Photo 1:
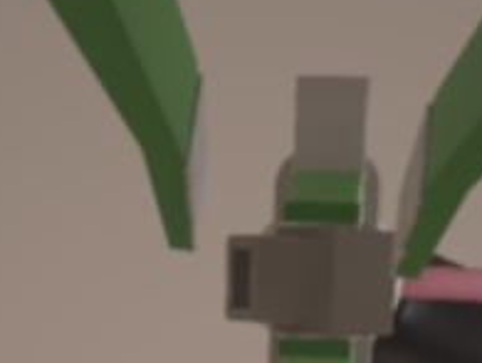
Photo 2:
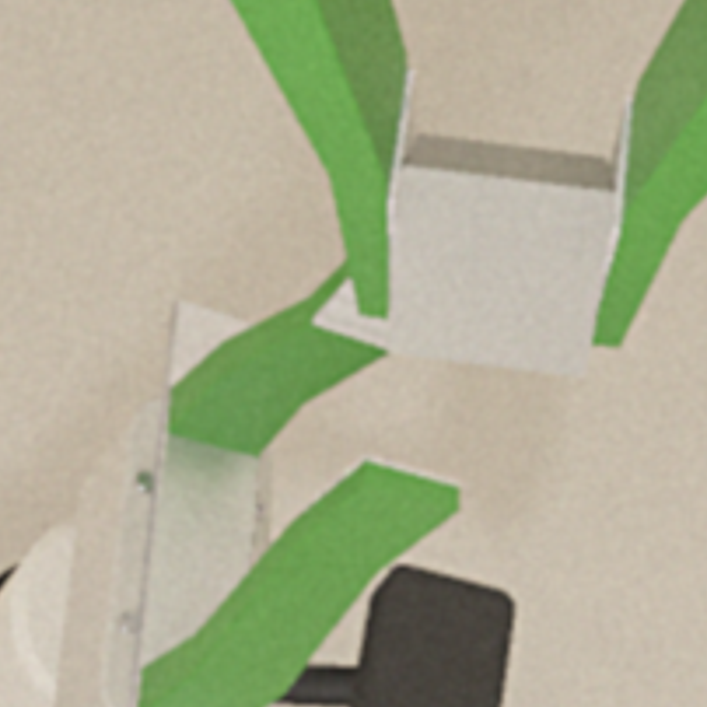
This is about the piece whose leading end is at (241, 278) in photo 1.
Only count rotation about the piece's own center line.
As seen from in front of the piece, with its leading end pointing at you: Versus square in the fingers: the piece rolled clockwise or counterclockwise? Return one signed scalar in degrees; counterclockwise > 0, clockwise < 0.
0
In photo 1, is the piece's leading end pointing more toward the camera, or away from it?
toward
